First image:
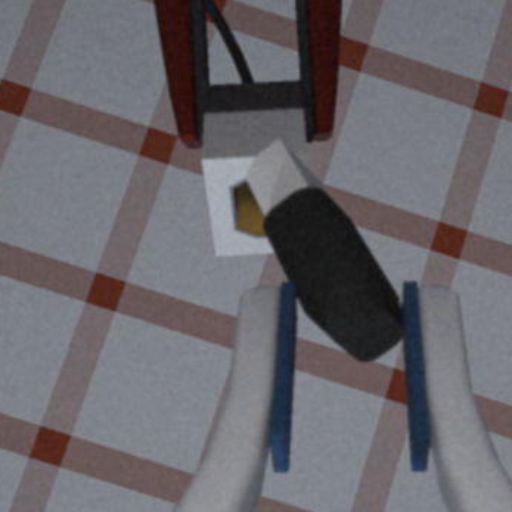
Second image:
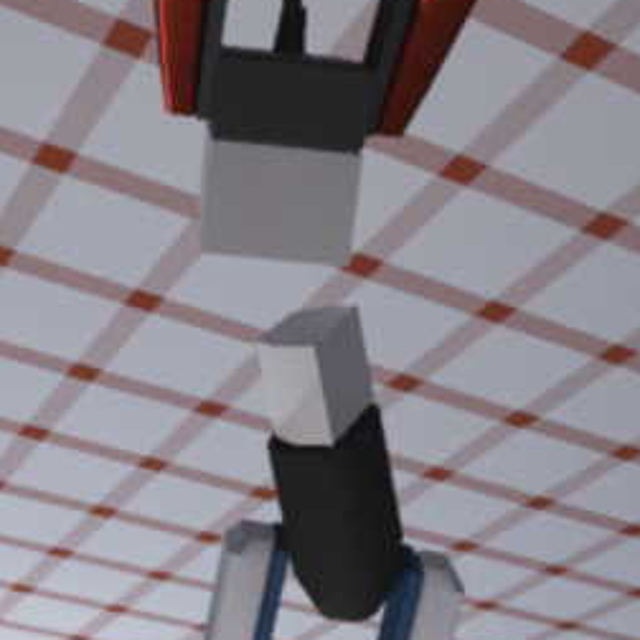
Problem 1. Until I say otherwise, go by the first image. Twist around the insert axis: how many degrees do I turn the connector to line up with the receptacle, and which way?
31°, clockwise

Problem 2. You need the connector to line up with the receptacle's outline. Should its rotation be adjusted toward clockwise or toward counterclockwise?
It should be adjusted toward clockwise.

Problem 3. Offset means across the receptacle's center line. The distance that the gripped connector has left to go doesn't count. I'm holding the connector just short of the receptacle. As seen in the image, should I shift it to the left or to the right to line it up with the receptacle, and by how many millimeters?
To the left, 3.8 mm

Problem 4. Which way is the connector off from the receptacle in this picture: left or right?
right

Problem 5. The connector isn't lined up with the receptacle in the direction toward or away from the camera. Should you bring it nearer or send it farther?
Farther

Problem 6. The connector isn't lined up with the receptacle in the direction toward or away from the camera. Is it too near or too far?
Too near

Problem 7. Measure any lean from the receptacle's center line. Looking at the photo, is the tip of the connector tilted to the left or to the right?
To the left.

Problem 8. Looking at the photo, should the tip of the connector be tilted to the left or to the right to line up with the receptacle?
To the right.
